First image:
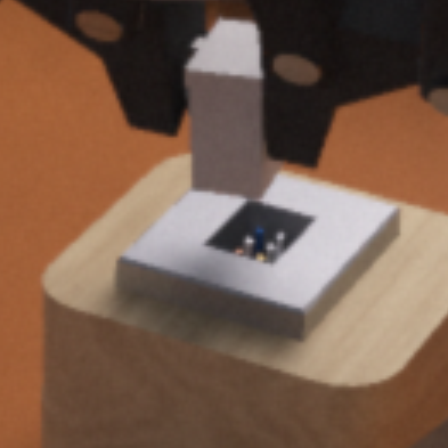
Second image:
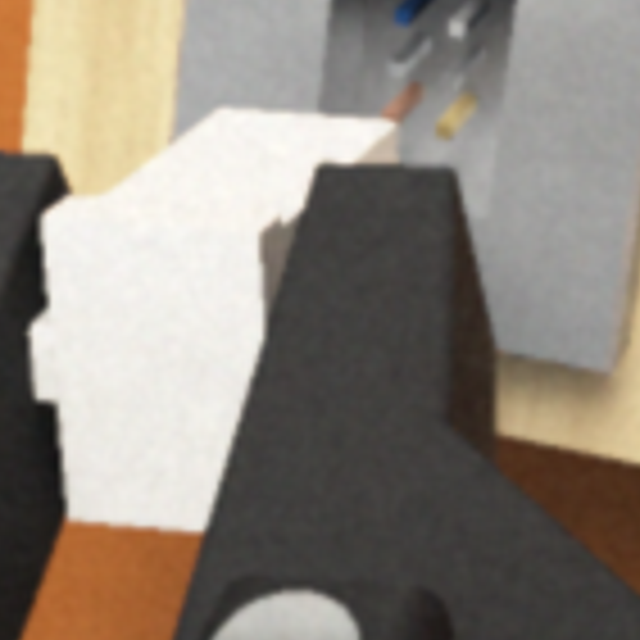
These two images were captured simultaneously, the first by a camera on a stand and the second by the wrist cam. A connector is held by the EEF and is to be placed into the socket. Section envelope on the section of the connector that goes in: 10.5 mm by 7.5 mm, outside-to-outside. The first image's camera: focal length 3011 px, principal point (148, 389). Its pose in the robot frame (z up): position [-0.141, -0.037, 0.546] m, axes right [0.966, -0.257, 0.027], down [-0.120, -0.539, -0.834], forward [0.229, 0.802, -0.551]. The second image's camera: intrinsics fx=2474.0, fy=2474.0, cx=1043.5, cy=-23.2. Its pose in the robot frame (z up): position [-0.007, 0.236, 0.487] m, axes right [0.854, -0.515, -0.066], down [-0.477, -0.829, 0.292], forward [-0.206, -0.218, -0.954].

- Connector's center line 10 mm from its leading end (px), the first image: (241, 85)
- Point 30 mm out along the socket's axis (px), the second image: (128, 393)
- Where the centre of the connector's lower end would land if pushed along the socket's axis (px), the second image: (383, 158)
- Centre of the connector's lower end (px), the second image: (317, 232)
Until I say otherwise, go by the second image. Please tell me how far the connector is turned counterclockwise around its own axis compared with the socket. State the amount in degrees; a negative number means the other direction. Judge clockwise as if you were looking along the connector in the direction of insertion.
9.4
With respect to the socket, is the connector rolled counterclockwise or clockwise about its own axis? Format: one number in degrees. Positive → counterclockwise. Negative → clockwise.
9.4
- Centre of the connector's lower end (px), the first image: (241, 173)
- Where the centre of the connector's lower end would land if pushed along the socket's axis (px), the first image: (237, 244)
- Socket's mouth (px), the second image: (412, 86)
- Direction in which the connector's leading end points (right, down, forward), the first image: [0.02, 0.85, 0.53]
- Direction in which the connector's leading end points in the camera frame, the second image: [0.12, -0.28, 0.95]
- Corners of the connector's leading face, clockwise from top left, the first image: (221, 146), (290, 155), (262, 201), (191, 192)
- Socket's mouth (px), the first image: (260, 231)
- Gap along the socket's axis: 0.8 cm
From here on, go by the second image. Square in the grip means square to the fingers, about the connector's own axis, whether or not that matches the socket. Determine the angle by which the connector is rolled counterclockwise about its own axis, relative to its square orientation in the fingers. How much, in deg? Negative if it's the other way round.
-0.1
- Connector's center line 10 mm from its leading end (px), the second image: (211, 332)
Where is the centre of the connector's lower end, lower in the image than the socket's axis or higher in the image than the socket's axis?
Lower
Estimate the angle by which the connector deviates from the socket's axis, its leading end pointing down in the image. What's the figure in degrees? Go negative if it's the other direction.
0.8
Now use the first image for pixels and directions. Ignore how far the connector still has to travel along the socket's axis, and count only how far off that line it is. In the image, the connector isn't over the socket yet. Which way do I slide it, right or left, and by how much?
Right, 2 mm
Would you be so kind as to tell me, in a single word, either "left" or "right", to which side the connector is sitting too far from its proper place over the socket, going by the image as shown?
left
